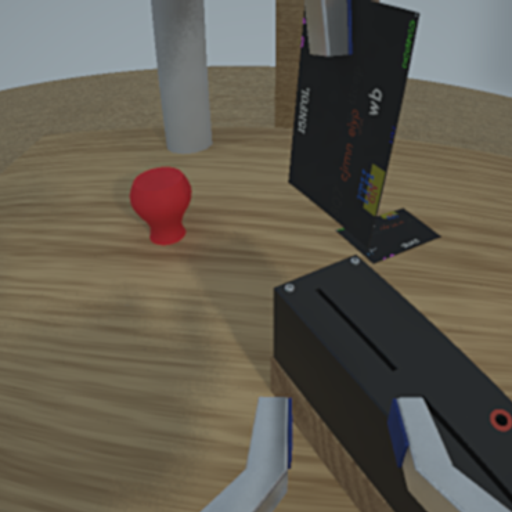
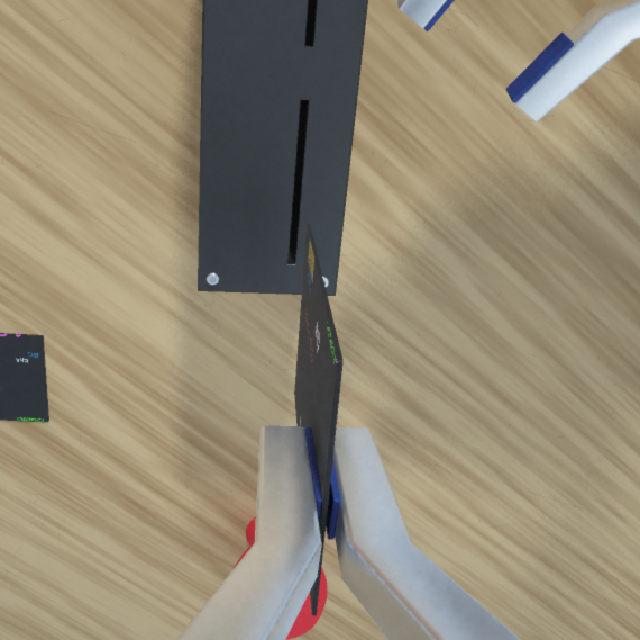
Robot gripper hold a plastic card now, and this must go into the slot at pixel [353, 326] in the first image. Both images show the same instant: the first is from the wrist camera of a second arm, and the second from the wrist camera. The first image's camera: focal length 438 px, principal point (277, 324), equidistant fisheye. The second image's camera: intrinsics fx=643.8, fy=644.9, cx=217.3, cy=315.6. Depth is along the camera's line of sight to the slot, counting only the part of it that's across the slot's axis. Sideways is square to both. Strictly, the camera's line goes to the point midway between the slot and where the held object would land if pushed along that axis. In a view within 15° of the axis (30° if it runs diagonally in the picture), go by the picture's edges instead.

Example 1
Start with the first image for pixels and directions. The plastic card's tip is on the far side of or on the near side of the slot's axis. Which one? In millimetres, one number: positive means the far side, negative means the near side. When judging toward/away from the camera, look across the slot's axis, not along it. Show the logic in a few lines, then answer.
The first image: leading end at (325, 211), slot at (353, 326)
The second image: leading end at (301, 313), slot at (297, 186)
Let g be the gap along the axis, d the offset away from the first image's camera, and s the offset to the right in the first image
s ≈ -18.6 mm
In the first image it looks 43.4 mm out along the axis: 0.68 g + 0.73 d + 0.05 s = 43.4
In the second image it looks -13.8 mm across the axis (right is positive): -0.94 d - 0.34 s = -13.8
Solving: g = 42.2 mm, d = 21.4 mm
=> 21.4

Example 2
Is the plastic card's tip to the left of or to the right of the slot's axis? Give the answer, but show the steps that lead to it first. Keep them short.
Leading end at (325, 211), slot at (353, 326)
Gap along the axis ≈ 42.2 mm
Pushed straight in, it lands at (317, 287)
Its miss has a component of 41.0 px left
Scale that way ≈ 2.21 px/mm
Offset = 41.0 / 2.21 = 18.6 mm
=> Left

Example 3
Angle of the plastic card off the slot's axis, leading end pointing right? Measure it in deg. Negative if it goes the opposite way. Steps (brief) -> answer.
Leading end at (325, 211)
50 mm back along its center line: (342, 95)
If it were straight, that would be at (334, 95)
The difference has a component of 8.0 px right
At about 2.87 px/mm, that's 8.0 / 2.87 = 2.8 mm
Its tail end leans asin(2.8 / 50) = 3° that way, so its leading end points left
=> -3

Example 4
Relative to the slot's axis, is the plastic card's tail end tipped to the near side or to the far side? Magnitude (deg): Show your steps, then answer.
If it were straight, the plastic card would be seen about 57° from end-on
It's seen about 58° from end-on
Its tail end leans 58 - 57 = 1° to the far side, so its leading end points to the near side
=> Far side, 1°
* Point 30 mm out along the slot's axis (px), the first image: (363, 274)
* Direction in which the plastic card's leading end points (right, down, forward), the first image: [-0.07, 0.68, 0.73]
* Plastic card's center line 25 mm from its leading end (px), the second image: (306, 349)
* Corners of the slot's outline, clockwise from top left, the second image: (300, 100), (308, 100), (295, 264), (288, 264)
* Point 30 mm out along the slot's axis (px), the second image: (307, 209)
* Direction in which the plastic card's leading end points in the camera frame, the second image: [0.07, -0.38, 0.92]
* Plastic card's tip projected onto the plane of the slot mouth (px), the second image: (289, 265)

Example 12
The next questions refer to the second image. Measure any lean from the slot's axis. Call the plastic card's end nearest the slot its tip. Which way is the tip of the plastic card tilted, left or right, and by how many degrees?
Right, 2 degrees

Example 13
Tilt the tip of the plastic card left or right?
Left
